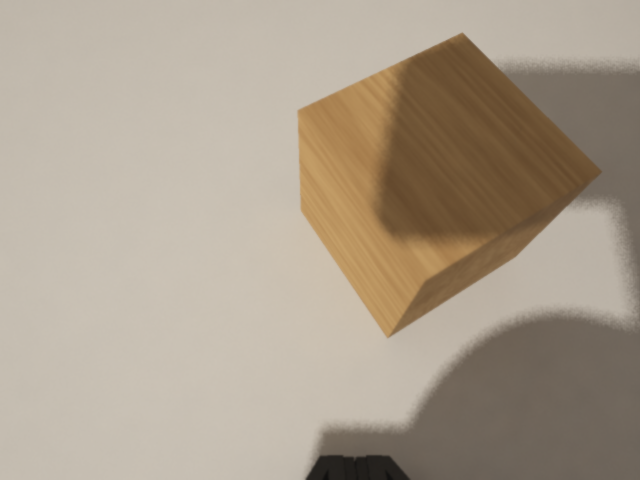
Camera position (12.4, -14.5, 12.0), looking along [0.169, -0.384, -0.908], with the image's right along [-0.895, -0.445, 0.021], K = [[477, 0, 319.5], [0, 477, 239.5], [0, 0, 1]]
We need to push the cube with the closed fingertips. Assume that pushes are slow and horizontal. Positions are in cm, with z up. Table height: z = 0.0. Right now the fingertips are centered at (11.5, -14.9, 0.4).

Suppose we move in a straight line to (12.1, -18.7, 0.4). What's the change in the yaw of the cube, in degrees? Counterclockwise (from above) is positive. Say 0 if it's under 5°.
0

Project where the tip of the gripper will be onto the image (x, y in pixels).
(394, 302)

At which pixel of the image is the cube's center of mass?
(422, 194)
